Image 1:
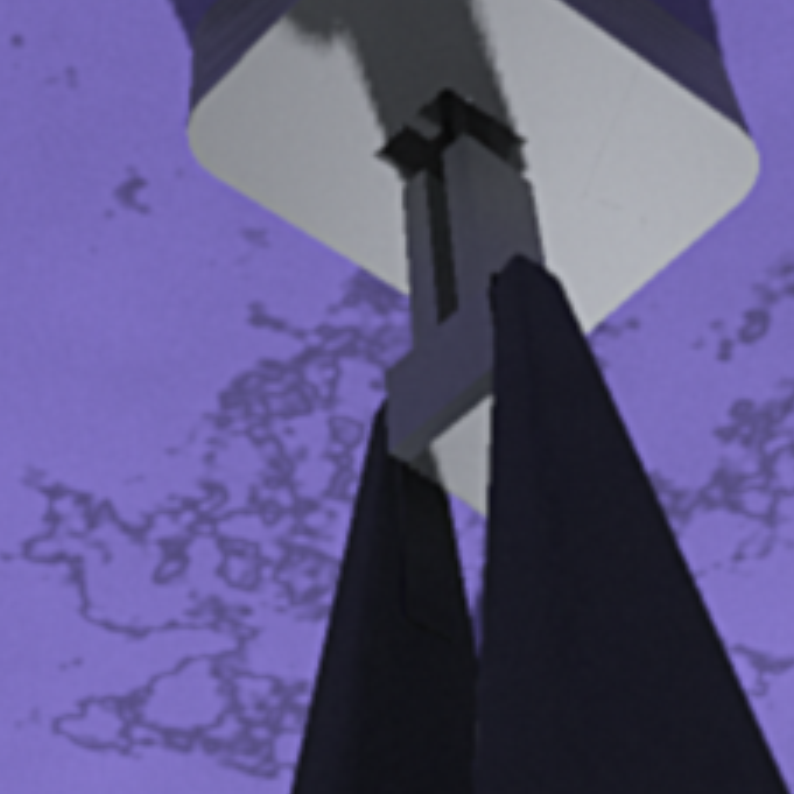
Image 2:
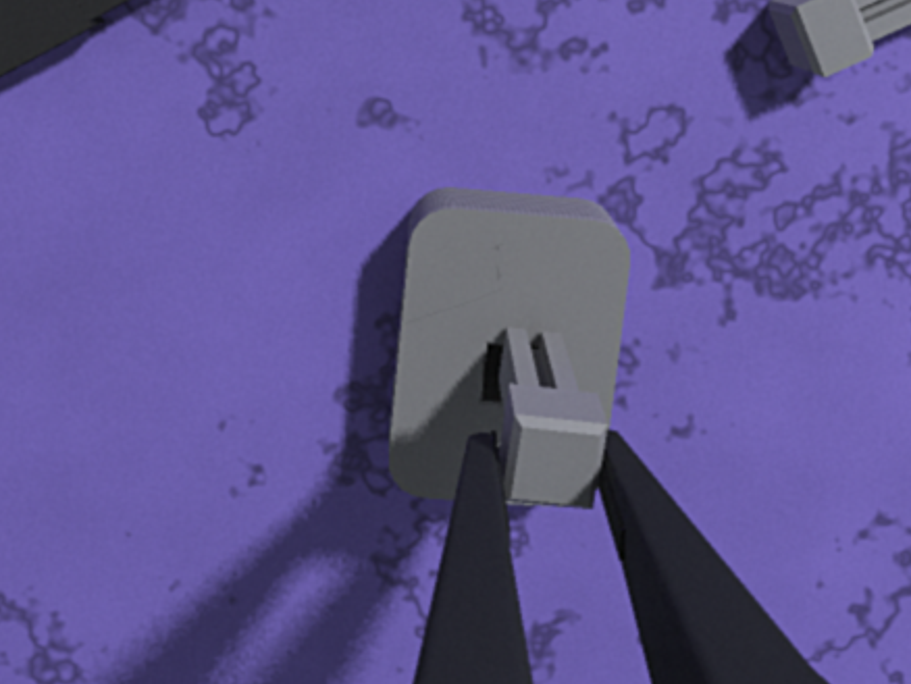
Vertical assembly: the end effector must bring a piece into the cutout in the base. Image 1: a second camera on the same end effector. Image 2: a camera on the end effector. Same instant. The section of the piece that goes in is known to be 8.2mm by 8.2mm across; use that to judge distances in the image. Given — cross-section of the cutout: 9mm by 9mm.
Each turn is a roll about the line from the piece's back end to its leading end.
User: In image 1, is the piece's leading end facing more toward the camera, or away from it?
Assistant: away
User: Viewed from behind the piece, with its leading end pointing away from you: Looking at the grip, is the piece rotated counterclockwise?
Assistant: no
